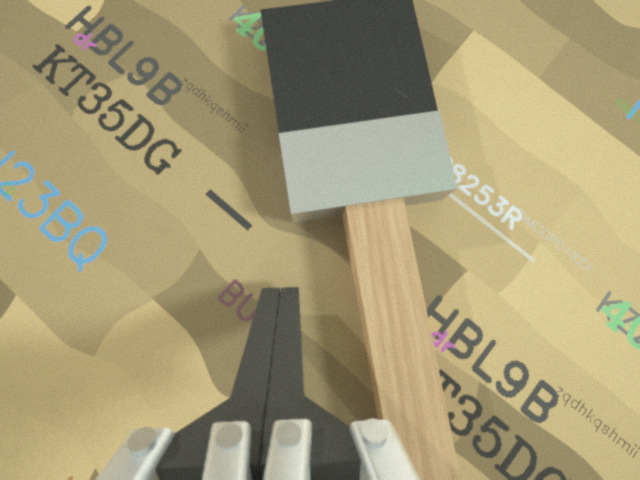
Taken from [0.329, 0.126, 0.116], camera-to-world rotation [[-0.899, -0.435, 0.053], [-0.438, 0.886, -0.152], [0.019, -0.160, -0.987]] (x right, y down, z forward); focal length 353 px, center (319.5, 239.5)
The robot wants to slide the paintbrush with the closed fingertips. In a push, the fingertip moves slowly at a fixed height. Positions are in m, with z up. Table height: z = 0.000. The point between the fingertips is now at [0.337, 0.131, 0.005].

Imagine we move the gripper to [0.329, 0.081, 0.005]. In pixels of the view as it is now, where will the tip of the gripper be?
[371, 173]

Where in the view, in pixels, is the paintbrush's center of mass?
[367, 184]

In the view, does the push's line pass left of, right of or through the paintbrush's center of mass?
Through it

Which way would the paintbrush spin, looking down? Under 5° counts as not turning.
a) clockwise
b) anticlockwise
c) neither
c

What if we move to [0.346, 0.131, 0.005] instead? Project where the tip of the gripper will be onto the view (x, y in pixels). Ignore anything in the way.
[257, 288]
